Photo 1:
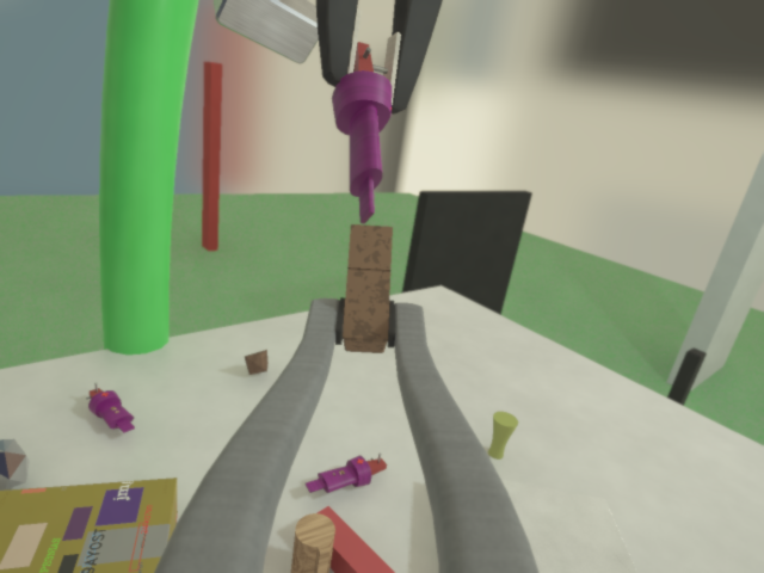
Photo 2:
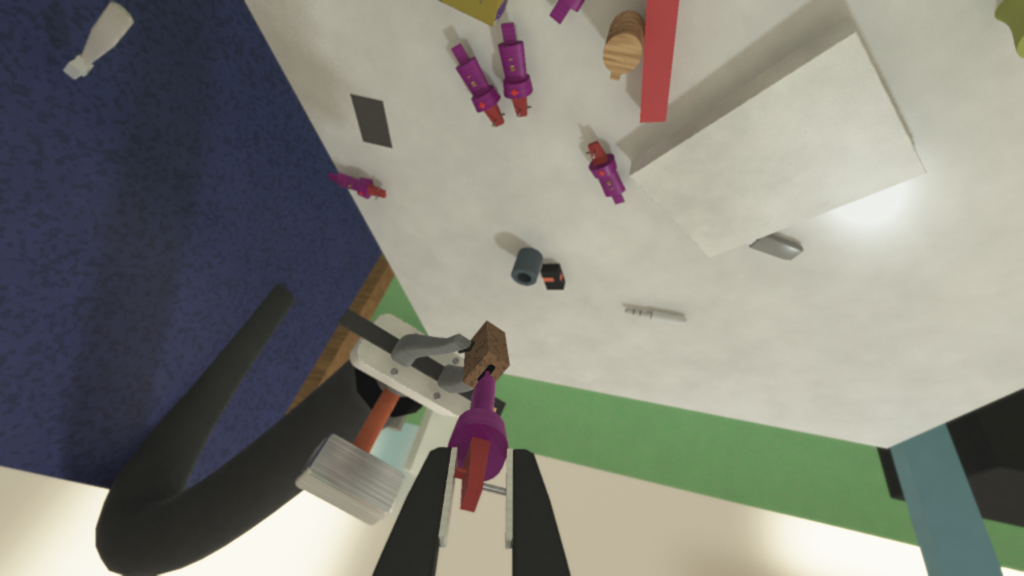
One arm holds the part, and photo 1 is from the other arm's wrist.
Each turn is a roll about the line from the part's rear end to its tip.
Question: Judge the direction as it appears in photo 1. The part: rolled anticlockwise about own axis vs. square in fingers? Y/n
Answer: Yes

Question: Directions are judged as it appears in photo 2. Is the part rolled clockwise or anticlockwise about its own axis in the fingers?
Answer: Clockwise

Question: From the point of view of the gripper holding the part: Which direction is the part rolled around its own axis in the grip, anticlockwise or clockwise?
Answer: Clockwise
